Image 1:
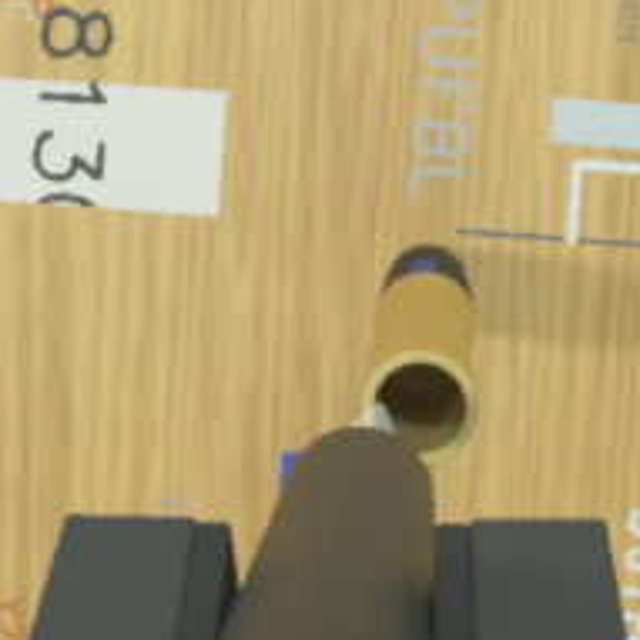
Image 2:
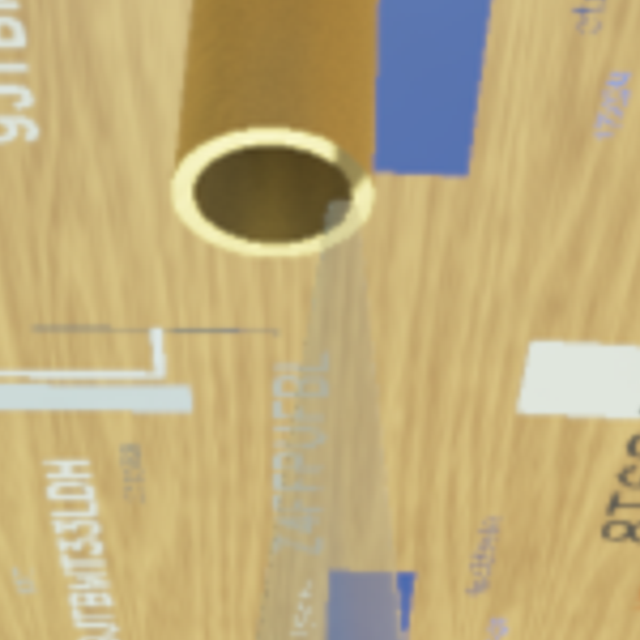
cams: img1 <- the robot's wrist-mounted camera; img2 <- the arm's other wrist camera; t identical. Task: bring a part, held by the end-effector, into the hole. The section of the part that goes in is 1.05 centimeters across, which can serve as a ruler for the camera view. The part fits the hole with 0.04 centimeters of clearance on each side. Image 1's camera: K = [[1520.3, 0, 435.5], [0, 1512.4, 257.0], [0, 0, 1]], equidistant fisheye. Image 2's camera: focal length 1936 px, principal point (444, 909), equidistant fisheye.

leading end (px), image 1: (377, 412)
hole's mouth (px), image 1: (419, 407)
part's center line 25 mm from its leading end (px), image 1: (368, 457)
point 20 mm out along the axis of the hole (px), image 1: (418, 441)
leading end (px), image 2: (343, 209)
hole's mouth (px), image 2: (272, 195)
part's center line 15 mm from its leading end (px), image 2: (337, 383)
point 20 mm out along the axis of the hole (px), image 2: (258, 430)
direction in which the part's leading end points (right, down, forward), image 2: [0.00, -0.95, 0.33]
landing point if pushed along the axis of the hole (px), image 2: (344, 192)
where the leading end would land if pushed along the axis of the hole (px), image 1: (377, 409)
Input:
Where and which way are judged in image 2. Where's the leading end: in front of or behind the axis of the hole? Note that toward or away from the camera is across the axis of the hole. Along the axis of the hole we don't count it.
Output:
in front
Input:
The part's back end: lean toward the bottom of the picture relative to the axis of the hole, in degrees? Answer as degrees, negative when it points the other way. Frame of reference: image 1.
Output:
0
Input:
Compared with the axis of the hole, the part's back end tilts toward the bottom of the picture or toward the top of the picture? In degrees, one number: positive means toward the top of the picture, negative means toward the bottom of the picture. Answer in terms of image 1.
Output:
0
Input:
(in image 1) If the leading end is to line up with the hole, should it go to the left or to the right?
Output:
right
